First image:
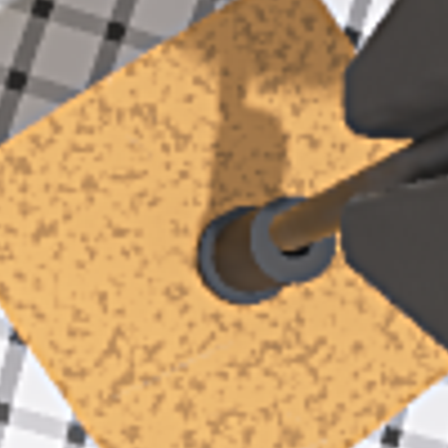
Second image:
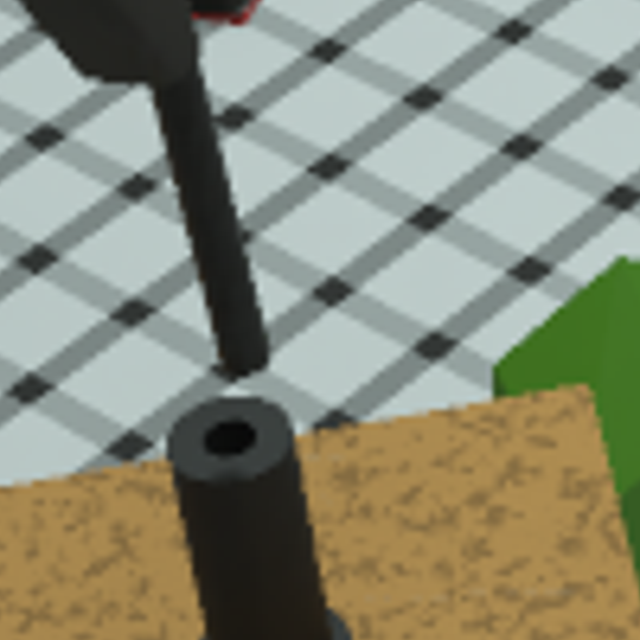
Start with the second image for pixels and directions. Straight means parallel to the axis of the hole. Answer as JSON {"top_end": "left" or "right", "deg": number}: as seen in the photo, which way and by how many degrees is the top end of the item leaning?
{"top_end": "left", "deg": 2}

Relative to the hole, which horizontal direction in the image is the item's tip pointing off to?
Right

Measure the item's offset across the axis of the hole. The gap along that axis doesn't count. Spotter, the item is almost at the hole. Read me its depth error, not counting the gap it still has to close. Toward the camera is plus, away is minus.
+2 mm

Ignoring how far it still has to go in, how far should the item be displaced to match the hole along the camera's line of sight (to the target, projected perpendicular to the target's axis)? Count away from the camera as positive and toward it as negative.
+2 mm

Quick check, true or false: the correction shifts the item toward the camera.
False

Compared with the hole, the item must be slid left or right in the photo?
Left

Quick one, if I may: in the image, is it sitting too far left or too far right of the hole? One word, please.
right
